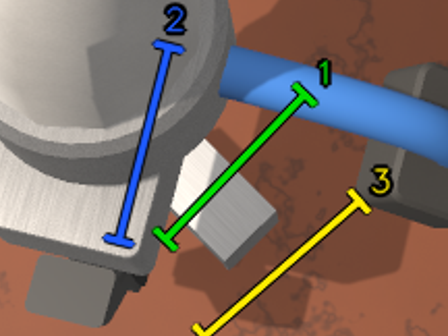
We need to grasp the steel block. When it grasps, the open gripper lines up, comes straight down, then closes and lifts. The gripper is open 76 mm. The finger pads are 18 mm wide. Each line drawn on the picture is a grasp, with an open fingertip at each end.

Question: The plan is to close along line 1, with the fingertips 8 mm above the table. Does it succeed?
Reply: Yes
